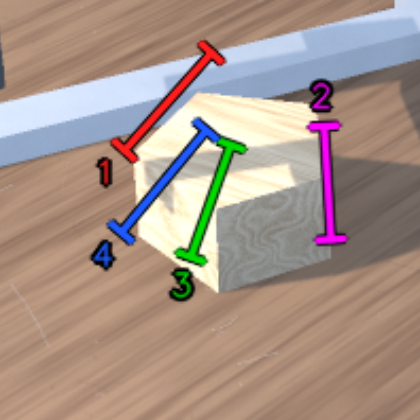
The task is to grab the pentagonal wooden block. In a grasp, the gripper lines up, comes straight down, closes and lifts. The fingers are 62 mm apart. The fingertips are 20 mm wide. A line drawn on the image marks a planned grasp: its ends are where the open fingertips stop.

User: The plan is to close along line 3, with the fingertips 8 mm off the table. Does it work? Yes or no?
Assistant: No
